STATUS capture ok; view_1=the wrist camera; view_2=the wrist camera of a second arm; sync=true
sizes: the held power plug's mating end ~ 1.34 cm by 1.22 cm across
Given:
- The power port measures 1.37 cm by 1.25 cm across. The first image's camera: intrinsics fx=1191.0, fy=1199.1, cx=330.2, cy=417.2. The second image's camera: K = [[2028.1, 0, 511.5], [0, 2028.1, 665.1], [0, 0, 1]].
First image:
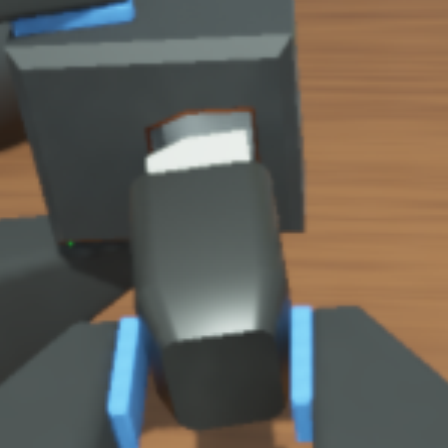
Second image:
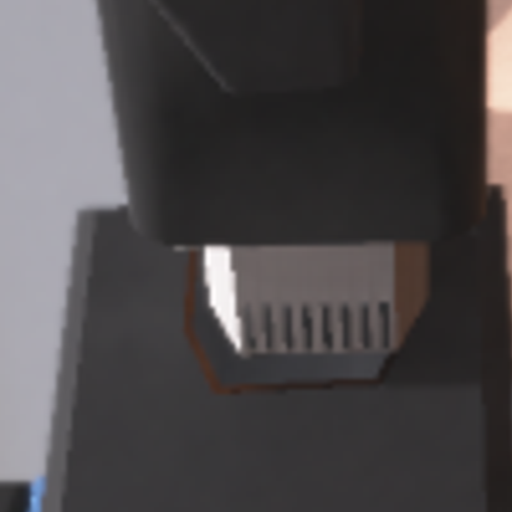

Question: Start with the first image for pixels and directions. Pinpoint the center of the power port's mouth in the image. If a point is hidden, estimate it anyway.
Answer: (205, 161)
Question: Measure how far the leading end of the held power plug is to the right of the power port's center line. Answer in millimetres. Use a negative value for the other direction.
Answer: 0
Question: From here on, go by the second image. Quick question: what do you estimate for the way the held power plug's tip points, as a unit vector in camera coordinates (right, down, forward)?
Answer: [-0.01, 0.65, 0.76]
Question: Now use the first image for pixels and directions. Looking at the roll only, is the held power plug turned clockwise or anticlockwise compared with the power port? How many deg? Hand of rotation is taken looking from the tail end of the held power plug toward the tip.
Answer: anticlockwise, 2°
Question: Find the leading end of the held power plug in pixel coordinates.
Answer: (202, 180)
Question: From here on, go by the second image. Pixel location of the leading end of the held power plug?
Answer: (319, 290)
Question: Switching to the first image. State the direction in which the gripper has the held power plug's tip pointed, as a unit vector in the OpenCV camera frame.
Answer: [-0.14, -0.76, 0.63]
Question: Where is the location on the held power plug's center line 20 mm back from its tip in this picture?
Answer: (215, 291)
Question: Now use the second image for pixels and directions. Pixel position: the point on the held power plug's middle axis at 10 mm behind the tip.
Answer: (310, 156)
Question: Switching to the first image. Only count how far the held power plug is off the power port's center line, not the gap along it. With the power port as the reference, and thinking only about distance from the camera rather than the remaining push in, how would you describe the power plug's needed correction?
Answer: Closer to the camera
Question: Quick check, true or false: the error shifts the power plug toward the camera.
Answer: False
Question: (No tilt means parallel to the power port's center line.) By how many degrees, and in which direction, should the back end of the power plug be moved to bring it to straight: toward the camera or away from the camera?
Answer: 2°, toward the camera
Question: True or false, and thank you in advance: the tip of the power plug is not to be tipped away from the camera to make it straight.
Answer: False
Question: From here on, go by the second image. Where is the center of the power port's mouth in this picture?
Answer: (300, 307)
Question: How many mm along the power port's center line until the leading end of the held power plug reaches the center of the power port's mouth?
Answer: 2 mm
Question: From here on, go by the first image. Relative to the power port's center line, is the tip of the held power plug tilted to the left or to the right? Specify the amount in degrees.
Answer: left, 7°
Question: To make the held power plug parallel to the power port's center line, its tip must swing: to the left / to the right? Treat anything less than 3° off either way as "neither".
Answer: right
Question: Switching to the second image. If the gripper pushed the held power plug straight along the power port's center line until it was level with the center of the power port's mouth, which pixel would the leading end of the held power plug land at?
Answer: (323, 310)
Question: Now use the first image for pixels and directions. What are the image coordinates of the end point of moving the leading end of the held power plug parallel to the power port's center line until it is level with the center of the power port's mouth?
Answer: (203, 171)
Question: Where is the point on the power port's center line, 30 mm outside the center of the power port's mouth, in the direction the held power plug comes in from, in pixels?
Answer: (190, 324)
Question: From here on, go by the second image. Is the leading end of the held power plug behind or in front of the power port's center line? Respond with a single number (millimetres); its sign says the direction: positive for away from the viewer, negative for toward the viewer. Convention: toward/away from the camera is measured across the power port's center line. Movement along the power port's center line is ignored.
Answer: -1
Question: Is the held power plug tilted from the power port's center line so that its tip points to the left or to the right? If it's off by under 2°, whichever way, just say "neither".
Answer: left
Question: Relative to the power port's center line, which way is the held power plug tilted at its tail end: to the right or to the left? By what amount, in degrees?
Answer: right, 5°
